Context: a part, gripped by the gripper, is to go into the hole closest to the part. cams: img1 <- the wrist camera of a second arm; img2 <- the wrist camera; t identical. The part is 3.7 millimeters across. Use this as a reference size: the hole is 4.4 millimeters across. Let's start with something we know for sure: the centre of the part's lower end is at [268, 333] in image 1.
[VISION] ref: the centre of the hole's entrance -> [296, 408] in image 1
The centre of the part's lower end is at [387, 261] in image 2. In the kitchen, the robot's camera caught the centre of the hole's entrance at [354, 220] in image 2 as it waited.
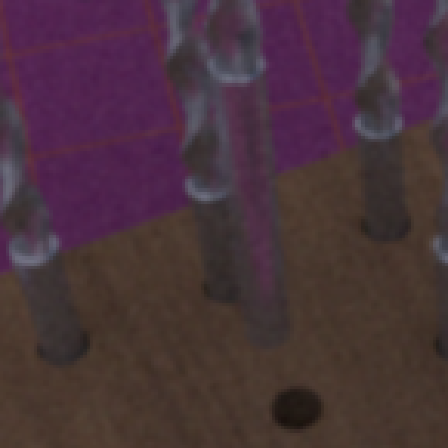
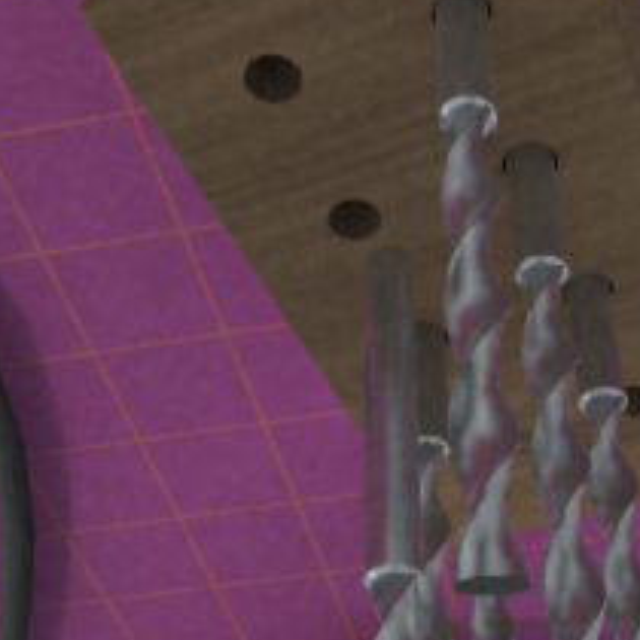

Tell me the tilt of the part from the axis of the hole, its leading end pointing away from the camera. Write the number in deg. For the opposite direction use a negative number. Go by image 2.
-1.4
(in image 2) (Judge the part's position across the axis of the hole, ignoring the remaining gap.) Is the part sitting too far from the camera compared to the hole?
No
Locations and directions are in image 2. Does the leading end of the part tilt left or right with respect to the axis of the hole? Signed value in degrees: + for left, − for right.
1.3
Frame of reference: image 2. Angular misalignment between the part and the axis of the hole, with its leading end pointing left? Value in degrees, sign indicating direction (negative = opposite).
1.3
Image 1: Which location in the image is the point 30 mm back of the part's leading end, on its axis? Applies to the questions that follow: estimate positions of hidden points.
[234, 50]
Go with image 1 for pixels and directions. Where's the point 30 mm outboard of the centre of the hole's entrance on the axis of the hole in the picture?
[257, 154]
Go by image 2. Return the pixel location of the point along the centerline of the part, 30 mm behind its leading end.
[394, 599]
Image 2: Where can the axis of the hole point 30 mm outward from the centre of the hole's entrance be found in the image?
[343, 521]
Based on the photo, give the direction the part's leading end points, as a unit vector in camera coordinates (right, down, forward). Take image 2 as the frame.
[-0.02, -0.71, 0.70]
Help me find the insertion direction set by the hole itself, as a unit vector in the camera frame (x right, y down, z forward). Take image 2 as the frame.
[0.00, -0.69, 0.72]
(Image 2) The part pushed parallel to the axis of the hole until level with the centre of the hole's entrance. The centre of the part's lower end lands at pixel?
[387, 204]
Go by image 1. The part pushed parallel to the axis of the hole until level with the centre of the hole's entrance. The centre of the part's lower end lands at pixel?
[276, 383]
